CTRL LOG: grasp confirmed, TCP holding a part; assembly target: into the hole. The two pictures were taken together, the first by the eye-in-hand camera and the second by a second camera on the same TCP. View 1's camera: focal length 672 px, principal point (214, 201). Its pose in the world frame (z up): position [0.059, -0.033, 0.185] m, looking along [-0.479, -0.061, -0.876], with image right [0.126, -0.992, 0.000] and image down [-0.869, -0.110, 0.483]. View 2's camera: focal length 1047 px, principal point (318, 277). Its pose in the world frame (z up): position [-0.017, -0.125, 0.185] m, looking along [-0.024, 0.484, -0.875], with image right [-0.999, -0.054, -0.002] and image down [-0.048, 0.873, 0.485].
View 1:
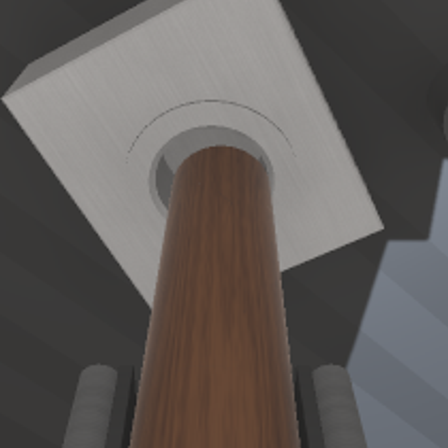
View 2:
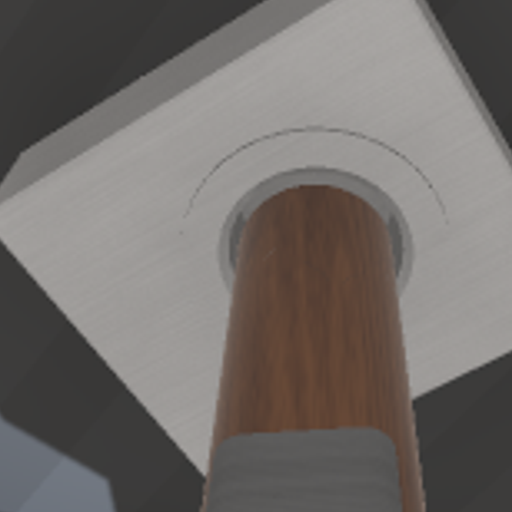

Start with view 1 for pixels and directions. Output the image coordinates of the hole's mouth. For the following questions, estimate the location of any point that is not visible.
(211, 183)

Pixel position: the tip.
(221, 190)

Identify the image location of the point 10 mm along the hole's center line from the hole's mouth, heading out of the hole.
(211, 202)

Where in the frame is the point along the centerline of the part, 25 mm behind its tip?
(219, 242)

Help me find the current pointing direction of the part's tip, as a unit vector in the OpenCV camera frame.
[0.02, -0.48, 0.88]

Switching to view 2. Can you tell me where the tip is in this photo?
(315, 253)

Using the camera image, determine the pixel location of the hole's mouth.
(315, 257)

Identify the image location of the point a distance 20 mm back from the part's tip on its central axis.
(314, 319)

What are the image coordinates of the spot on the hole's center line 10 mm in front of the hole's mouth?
(315, 286)

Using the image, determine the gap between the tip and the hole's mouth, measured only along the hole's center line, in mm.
3

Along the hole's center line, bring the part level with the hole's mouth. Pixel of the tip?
(315, 244)

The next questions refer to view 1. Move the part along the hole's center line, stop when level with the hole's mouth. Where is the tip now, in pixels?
(221, 184)

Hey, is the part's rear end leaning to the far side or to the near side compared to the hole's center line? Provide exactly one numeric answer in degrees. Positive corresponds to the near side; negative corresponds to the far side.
0

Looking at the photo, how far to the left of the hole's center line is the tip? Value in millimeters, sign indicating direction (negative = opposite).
-2

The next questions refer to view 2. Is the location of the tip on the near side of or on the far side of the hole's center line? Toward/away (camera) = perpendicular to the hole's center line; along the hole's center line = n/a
near side

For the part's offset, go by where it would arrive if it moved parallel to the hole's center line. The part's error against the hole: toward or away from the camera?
Toward
